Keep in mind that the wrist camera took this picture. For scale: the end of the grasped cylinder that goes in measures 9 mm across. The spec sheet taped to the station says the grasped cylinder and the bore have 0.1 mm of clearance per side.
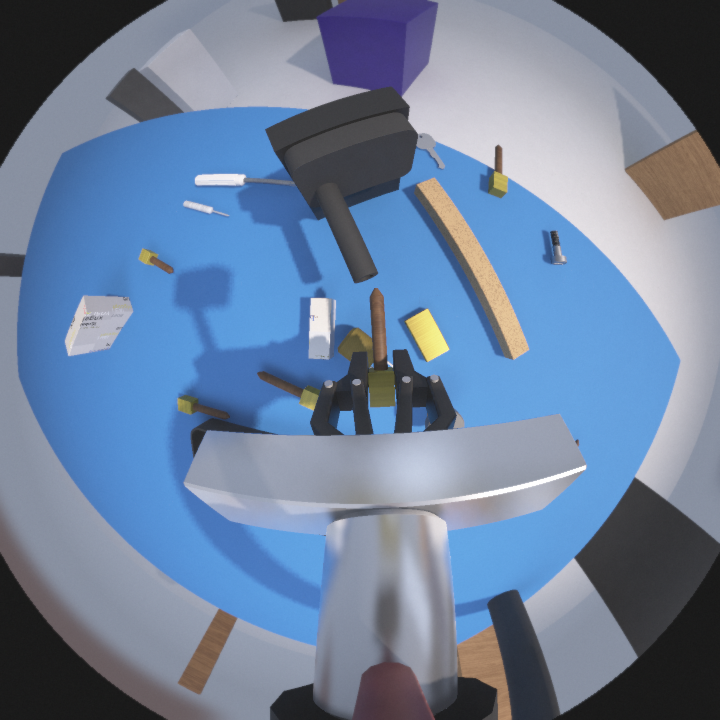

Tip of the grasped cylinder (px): (375, 288)
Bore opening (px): (366, 278)
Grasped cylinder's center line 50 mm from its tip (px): (380, 366)
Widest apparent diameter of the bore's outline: 15 px
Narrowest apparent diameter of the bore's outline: 3 px
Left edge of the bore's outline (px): (359, 280)
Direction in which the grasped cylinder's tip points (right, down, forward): [-0.07, -0.99, -0.14]
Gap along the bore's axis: 8.2 mm
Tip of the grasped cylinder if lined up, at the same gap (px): (371, 289)
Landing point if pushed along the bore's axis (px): (370, 276)
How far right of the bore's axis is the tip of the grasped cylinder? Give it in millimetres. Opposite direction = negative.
+3.0
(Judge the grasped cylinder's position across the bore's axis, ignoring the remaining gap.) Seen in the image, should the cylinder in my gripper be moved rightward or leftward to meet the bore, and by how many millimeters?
Leftward, 3.0 mm
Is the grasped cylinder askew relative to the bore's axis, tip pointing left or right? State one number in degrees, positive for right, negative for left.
+19
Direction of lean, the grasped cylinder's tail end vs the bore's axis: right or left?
Left
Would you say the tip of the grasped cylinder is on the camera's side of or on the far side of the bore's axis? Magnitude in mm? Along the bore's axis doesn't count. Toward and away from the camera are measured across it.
Hard to tell from this view: probably between 7.0 mm to the camera's side and 8.0 mm to the far side. I'd look again from closer, or from another side.
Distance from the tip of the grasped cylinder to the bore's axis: 3.4 mm
